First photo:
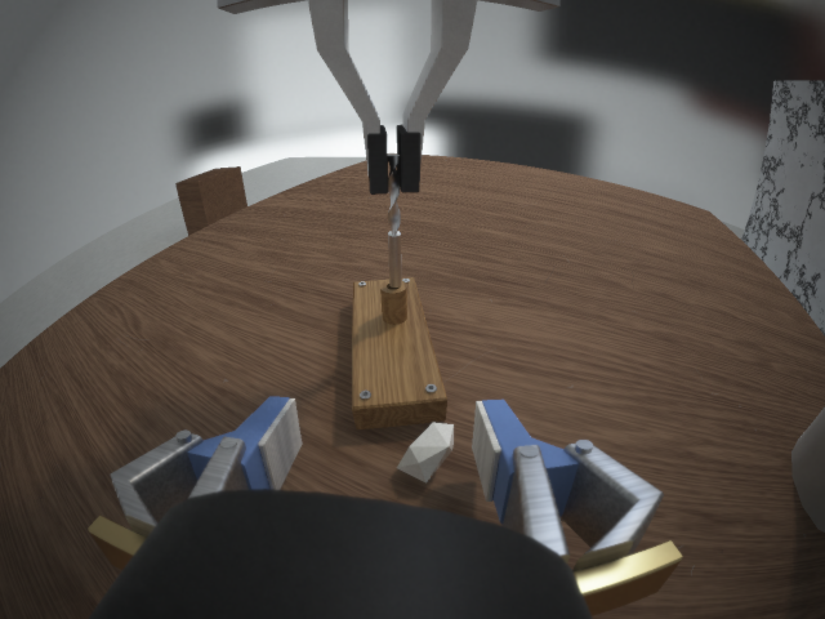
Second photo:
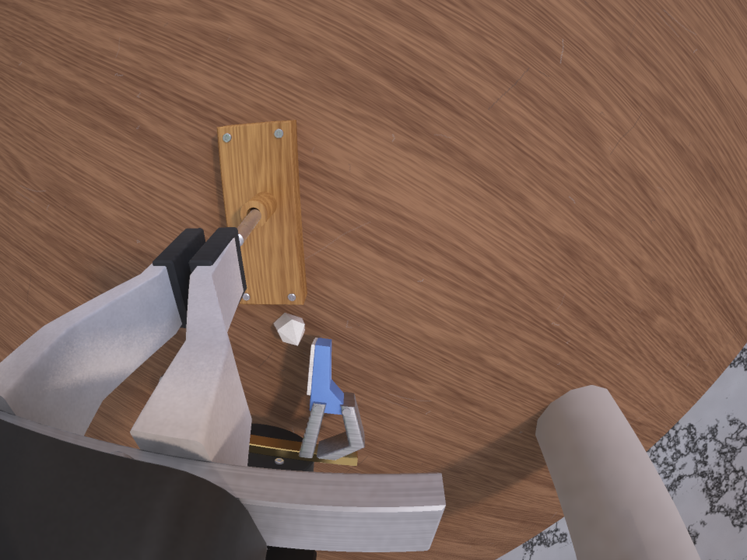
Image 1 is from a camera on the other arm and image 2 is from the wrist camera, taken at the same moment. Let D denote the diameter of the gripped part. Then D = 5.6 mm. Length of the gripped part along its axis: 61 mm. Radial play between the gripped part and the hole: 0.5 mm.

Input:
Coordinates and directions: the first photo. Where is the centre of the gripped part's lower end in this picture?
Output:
[395, 285]

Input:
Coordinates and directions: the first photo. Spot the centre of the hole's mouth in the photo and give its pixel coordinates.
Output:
[393, 286]

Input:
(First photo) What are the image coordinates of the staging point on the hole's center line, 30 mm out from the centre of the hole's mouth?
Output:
[390, 226]

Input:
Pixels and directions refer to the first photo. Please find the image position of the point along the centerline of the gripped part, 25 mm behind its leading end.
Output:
[394, 237]

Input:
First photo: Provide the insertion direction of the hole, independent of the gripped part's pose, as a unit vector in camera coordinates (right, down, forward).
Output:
[0.01, 0.82, 0.57]

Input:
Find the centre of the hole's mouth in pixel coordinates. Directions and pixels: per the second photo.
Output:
[253, 214]

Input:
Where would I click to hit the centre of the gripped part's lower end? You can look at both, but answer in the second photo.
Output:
[255, 214]

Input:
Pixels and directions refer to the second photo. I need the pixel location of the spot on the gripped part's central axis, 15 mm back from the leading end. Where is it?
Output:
[245, 227]

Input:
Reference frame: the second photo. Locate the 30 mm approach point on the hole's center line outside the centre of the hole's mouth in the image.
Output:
[230, 237]

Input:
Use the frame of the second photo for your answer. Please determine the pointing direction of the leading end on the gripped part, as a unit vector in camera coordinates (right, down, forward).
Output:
[0.00, -0.50, 0.87]

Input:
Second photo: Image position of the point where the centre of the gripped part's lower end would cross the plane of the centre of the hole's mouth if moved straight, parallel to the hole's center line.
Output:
[255, 214]

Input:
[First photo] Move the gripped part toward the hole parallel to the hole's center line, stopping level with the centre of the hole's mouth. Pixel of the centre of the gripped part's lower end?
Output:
[395, 285]

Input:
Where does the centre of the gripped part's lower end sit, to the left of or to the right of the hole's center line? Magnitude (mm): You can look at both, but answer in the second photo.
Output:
1.0 mm right

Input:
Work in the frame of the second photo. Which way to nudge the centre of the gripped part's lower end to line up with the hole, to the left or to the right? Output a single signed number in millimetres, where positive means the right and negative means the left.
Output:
-1.0

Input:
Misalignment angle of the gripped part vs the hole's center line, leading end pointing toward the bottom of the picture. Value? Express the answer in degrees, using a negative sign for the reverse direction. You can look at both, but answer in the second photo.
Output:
-4

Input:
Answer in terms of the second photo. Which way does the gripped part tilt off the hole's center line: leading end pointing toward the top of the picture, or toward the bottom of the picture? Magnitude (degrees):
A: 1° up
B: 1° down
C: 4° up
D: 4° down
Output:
C

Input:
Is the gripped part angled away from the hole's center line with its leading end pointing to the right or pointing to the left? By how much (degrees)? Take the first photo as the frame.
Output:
1° left
